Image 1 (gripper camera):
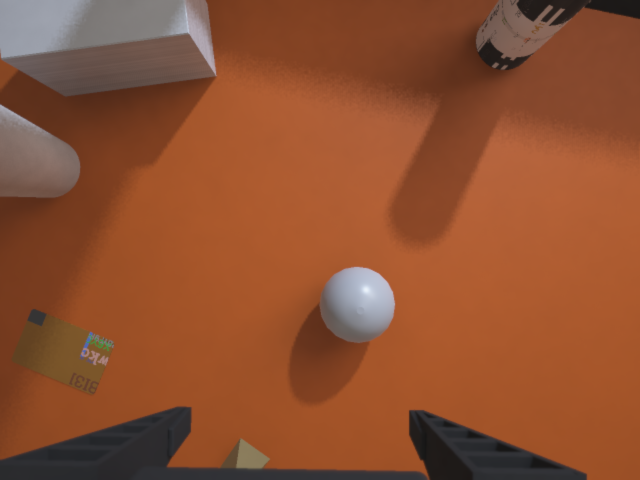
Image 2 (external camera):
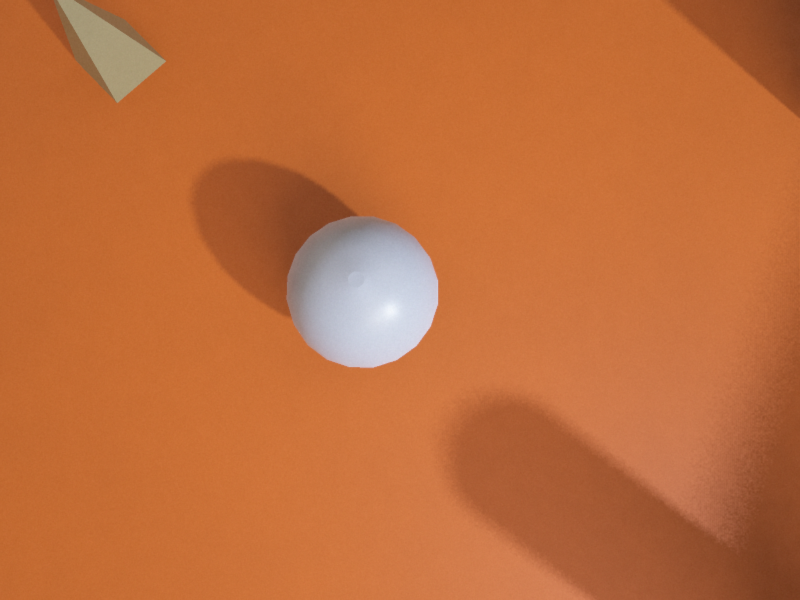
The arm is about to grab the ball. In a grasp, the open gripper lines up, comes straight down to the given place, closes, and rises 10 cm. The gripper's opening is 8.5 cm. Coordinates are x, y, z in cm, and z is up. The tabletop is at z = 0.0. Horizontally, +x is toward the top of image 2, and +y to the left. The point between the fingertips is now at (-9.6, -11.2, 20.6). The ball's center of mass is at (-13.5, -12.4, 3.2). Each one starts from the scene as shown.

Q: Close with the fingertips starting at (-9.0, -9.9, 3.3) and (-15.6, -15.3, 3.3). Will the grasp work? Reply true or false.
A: true

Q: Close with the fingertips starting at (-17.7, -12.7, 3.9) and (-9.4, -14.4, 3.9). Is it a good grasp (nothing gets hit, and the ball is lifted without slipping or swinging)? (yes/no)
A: yes

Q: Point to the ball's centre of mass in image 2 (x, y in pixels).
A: (363, 292)

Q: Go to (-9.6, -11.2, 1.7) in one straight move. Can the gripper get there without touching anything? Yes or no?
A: No
